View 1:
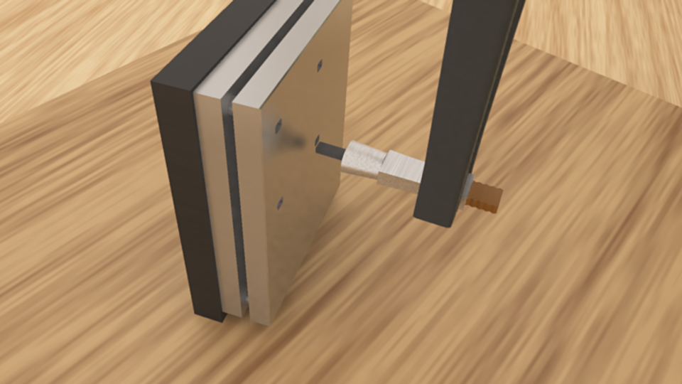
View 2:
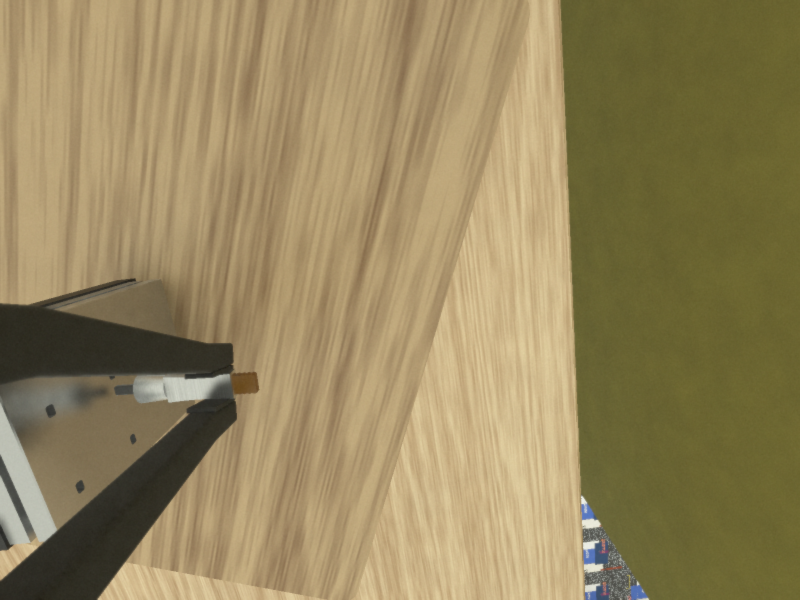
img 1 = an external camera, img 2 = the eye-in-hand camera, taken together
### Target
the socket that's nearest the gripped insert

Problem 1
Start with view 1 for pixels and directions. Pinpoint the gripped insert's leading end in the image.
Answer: (317, 147)

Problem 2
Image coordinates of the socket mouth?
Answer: (317, 140)

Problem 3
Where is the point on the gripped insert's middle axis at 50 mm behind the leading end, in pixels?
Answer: (467, 191)

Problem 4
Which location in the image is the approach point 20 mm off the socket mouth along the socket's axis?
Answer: (373, 154)

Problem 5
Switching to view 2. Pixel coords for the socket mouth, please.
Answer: (111, 374)

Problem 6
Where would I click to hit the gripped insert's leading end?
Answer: (117, 390)

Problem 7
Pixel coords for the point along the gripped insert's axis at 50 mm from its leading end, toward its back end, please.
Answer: (232, 383)

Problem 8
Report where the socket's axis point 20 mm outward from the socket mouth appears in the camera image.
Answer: (156, 369)

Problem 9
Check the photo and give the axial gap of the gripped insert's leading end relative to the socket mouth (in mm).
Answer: 2 mm

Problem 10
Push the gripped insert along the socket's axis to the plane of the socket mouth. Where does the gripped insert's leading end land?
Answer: (111, 390)

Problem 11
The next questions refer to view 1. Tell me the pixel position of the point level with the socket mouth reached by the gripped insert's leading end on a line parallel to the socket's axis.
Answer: (310, 145)

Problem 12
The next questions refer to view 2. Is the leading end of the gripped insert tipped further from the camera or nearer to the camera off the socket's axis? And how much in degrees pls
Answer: nearer, 1°

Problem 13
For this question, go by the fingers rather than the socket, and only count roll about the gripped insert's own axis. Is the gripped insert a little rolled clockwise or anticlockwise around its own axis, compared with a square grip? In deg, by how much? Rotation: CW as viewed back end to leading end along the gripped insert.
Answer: anticlockwise, 13°

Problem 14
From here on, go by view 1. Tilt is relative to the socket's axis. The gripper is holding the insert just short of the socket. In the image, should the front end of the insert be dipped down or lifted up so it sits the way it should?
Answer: down

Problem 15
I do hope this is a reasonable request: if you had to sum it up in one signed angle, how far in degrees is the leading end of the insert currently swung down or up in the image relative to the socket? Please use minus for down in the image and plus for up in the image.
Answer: +2°

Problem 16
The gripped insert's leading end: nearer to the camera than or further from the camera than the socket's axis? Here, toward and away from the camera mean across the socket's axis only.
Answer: nearer

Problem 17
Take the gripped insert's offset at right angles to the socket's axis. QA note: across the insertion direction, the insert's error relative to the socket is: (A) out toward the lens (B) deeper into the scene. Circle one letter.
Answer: A
